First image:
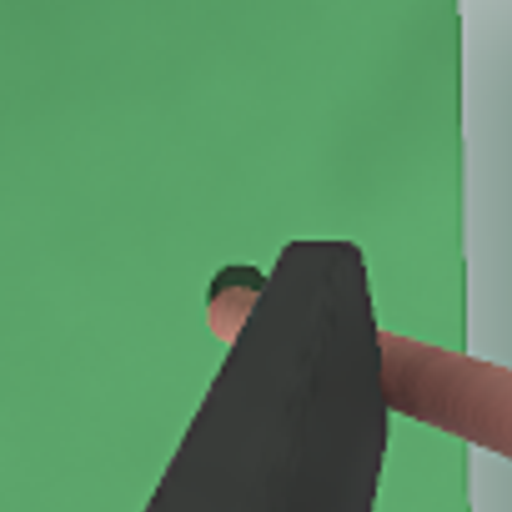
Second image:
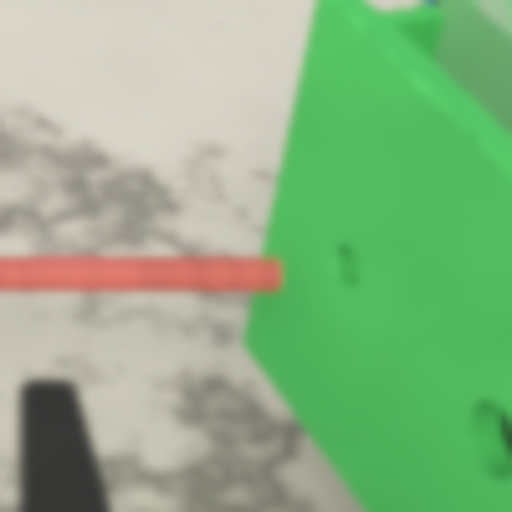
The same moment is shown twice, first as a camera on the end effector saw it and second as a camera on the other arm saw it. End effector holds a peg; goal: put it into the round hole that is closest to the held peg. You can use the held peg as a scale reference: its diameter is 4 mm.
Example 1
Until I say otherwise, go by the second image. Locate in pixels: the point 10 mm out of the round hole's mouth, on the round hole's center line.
[269, 280]

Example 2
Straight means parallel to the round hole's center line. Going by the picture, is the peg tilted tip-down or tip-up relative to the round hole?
tip-down

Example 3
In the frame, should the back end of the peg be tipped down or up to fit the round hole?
down

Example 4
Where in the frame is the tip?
[276, 275]

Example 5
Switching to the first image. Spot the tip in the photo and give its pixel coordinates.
[235, 314]

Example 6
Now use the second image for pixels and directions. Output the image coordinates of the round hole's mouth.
[346, 266]

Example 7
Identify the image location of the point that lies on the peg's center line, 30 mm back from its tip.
[12, 274]

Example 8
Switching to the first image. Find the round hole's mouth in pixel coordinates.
[240, 295]

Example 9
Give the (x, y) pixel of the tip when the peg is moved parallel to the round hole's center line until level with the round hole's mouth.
[240, 304]

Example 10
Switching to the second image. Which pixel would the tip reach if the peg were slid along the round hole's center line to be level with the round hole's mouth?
[347, 262]

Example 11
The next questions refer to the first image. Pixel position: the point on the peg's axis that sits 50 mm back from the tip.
[448, 390]

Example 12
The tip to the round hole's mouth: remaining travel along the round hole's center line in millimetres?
9.3 mm

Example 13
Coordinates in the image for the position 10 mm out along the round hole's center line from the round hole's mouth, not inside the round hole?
[235, 306]

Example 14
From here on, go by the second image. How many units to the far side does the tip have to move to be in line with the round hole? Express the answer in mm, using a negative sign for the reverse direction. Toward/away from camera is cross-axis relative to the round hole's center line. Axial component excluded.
+0.4

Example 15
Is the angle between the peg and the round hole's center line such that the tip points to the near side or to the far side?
near side

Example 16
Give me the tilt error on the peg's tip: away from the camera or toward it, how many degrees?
Toward the camera, 11°

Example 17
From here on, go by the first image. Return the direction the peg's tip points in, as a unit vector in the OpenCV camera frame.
[-0.42, 0.07, 0.90]

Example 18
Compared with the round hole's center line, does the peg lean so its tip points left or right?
left

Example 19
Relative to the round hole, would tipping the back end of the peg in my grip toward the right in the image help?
No
